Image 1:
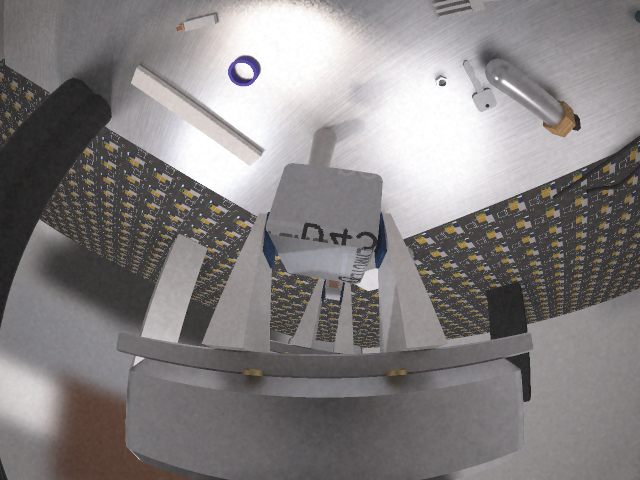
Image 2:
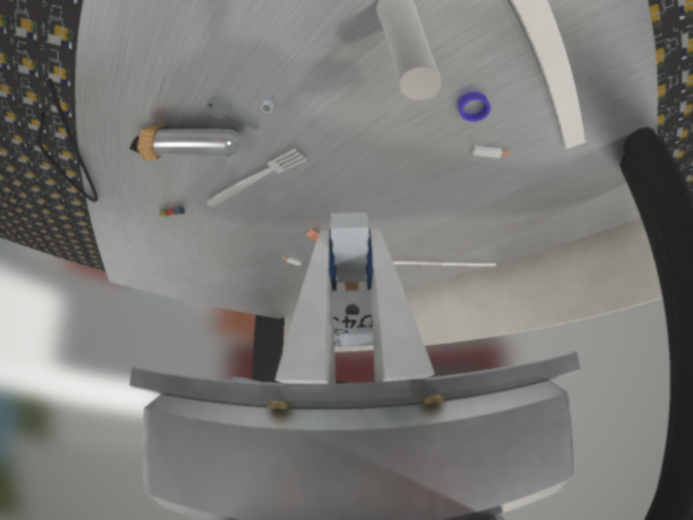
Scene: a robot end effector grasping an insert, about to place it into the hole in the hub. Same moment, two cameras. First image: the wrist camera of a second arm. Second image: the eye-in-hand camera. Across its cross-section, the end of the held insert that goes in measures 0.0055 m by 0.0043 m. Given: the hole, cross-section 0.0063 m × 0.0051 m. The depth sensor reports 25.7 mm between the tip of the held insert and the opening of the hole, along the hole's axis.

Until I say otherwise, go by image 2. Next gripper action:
It's lined up and straight, so push it straight in.
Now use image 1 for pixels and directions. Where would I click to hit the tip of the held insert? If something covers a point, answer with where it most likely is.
[334, 280]
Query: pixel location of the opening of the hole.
[335, 264]
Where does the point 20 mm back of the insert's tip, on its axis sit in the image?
[333, 289]
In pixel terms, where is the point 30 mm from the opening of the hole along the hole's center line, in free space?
[334, 282]
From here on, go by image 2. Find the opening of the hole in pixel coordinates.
[352, 310]
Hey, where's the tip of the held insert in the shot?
[351, 286]
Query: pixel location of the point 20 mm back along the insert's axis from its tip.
[350, 259]
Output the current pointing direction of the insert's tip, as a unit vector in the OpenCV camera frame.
[0.01, 0.48, 0.88]
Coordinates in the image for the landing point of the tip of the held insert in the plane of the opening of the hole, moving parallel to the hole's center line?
[352, 310]
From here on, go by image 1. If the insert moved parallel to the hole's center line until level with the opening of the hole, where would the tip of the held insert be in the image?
[335, 264]
